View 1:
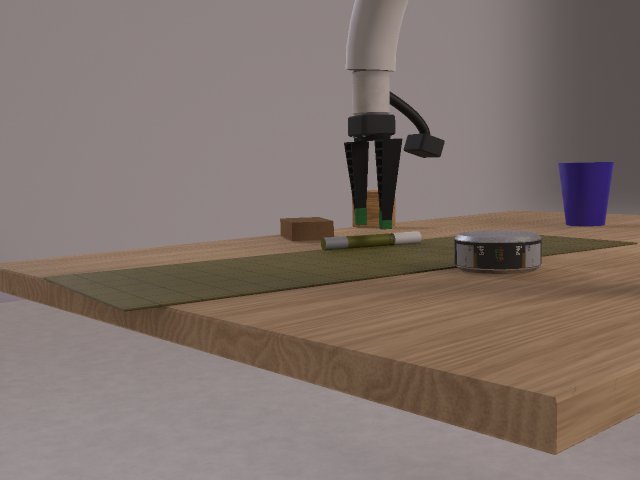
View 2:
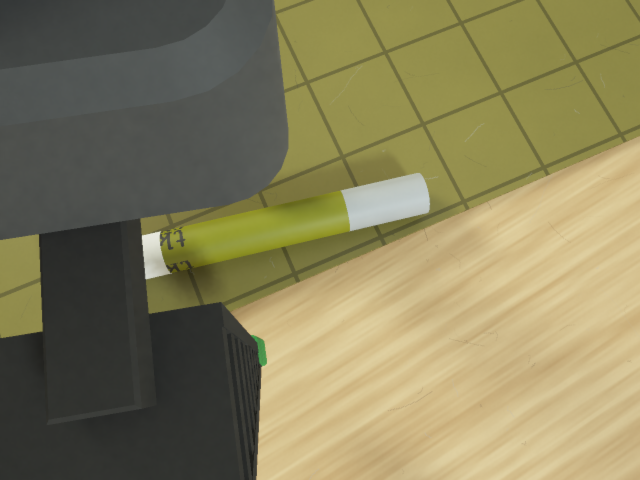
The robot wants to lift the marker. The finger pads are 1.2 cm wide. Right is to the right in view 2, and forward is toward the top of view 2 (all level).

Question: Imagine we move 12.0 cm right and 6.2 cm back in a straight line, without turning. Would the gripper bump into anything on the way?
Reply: No
